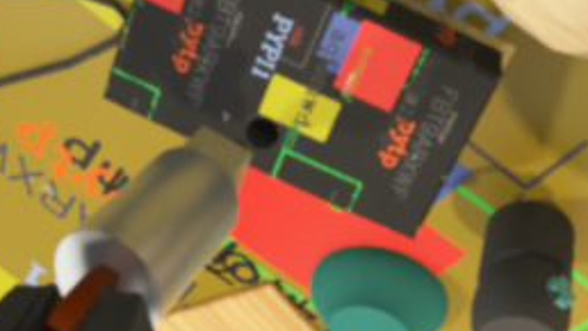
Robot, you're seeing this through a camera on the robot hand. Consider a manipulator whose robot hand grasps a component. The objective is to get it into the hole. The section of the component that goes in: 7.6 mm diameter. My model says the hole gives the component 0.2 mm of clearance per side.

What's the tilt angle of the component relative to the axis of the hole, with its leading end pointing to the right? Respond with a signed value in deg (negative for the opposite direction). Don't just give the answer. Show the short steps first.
Leading end at (240, 145)
50 mm back along its center line: (127, 265)
If it were straight, that would be at (160, 274)
The difference has a component of 32.9 px to the left
At about 5.34 px/mm, that's 32.9 / 5.34 = 6.2 mm
Its back end leans asin(6.2 / 50) = 7° that way, so its leading end points to the right
So: 7
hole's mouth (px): (261, 133)
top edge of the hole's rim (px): (259, 117)
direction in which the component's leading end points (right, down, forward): [0.12, -0.38, 0.92]
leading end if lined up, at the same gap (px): (253, 147)
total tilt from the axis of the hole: 7°
